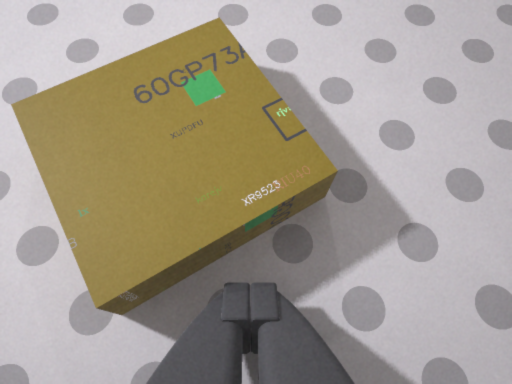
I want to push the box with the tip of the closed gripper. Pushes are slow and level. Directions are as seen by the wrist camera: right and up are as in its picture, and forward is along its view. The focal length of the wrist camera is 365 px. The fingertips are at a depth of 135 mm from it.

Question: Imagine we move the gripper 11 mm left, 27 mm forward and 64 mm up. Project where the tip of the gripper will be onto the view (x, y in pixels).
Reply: (227, 138)

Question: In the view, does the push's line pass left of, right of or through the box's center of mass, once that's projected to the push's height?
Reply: Right of it

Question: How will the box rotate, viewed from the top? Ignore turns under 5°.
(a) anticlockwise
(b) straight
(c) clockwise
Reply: a

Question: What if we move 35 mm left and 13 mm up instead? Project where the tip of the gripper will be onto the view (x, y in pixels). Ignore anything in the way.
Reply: (155, 264)

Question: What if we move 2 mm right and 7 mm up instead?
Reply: (256, 279)

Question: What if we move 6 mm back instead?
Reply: (250, 304)
